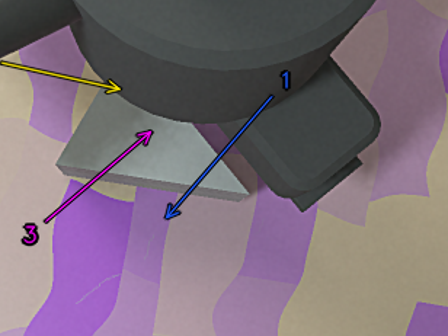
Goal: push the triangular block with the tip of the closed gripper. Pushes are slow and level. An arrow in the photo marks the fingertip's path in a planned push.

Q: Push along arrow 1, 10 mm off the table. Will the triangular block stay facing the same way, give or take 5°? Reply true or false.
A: false
